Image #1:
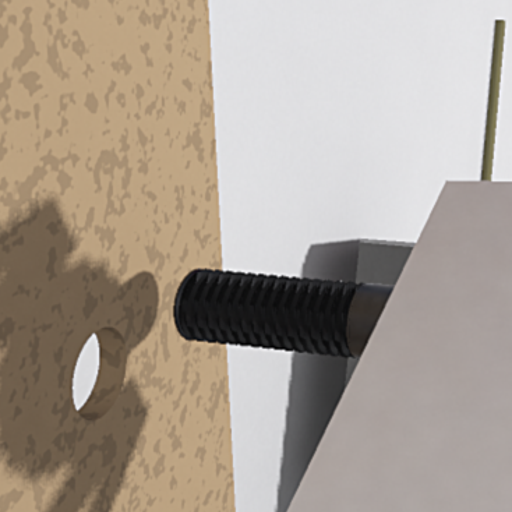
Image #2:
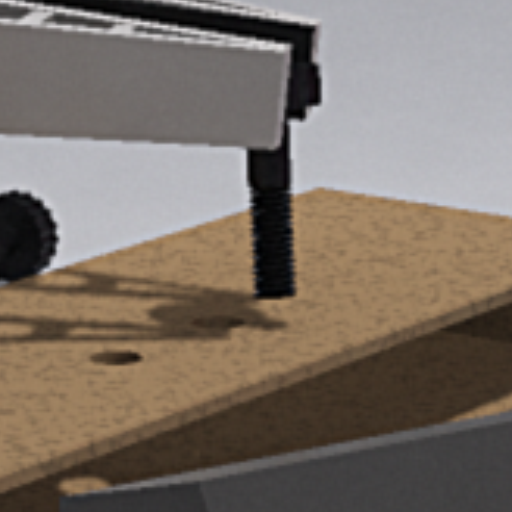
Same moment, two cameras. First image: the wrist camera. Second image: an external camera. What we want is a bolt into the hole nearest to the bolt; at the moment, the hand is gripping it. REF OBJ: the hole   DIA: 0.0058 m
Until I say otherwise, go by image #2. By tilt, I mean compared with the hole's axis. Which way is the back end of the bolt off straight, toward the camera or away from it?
Away from the camera, by 5°.

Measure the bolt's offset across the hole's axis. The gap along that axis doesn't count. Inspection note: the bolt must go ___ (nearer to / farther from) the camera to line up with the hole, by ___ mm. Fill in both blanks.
Farther from, 1.2 mm

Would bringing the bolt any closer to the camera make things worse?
Yes

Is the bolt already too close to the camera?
Yes

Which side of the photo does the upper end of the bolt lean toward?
The left.

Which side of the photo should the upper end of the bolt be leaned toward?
The right.

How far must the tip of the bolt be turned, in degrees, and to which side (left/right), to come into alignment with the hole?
3 degrees, left

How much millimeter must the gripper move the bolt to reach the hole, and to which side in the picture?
6.2 mm to the left

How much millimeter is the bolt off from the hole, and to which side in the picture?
6.2 mm to the right
